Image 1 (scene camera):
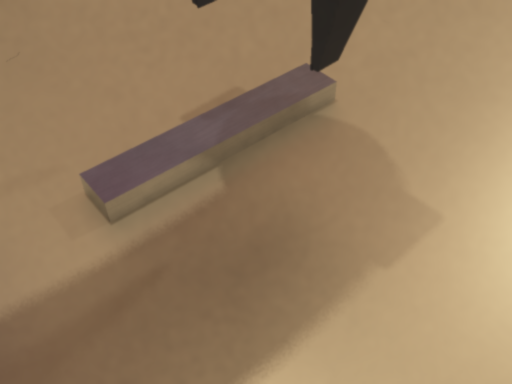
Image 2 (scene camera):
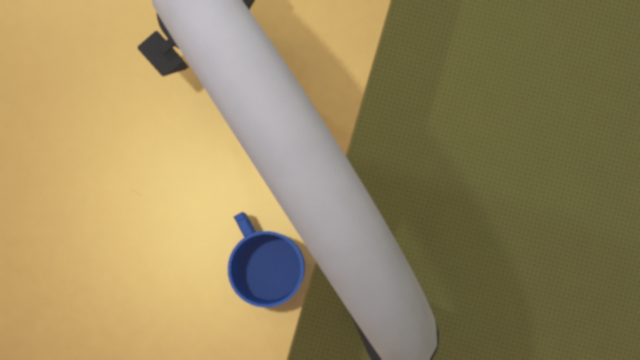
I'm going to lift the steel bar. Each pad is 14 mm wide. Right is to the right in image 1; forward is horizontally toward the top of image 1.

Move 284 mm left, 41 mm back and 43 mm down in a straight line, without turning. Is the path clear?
No.
